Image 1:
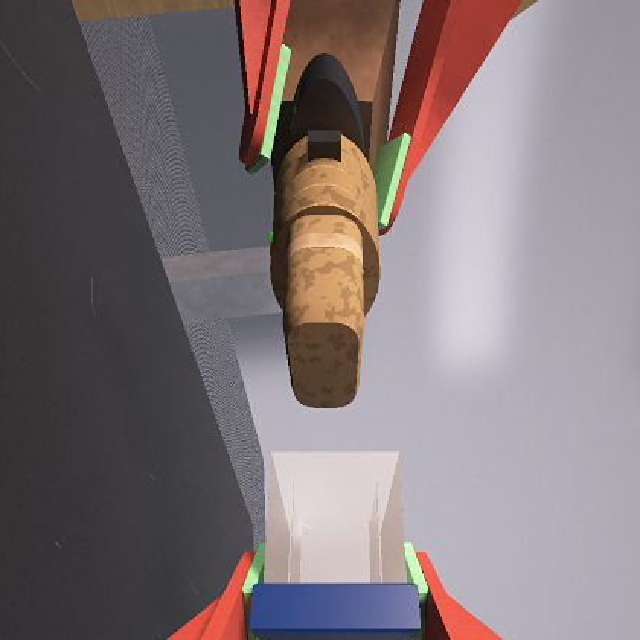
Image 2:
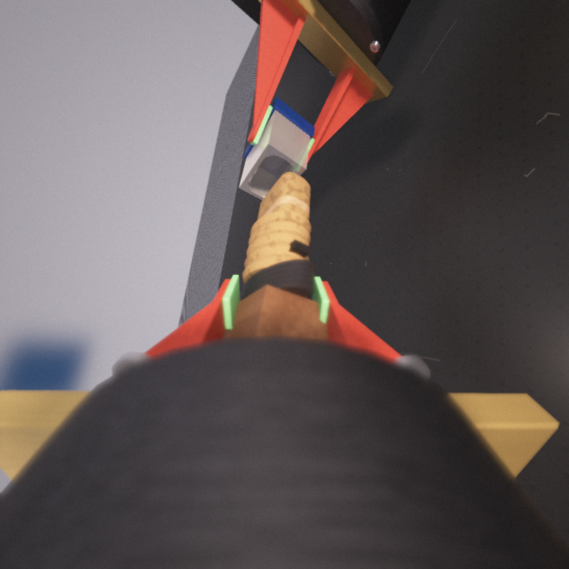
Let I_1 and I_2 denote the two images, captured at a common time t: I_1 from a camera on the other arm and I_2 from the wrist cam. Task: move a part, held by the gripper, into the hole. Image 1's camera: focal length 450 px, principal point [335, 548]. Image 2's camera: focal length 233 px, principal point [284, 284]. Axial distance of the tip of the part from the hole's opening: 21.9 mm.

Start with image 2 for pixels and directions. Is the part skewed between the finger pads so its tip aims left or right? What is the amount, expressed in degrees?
5 degrees right
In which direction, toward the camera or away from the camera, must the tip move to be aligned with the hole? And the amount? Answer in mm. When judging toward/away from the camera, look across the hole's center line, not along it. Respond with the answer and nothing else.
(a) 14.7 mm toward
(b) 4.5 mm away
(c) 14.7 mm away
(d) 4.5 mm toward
c
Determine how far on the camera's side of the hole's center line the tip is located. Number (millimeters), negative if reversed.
+14.7
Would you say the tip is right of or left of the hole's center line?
right
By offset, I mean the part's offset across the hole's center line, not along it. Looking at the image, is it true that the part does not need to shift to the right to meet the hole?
Yes
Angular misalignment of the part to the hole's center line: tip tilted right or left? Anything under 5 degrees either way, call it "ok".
ok
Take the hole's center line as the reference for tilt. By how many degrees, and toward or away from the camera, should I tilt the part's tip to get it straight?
3 degrees, toward the camera.
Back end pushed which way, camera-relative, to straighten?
Away from the camera.
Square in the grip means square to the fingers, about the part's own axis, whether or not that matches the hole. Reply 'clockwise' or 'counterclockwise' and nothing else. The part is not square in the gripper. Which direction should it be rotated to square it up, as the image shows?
counterclockwise
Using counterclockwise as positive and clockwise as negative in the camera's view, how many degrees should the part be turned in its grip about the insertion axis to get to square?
+31°
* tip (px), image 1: [324, 370]
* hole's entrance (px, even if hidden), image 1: [335, 499]
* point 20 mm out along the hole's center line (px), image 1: [335, 427]
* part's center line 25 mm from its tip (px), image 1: [325, 281]
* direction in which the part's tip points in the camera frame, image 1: [0.00, 0.95, -0.32]
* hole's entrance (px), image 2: [270, 179]
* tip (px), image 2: [284, 193]
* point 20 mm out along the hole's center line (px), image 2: [265, 206]
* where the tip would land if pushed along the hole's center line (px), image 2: [289, 162]
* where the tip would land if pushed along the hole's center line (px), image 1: [323, 458]
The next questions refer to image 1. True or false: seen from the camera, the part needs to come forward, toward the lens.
False
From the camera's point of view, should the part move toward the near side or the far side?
Toward the far side.
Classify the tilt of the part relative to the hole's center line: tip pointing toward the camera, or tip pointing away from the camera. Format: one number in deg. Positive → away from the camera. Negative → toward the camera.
+3
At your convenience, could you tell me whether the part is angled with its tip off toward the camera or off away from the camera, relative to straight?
Away
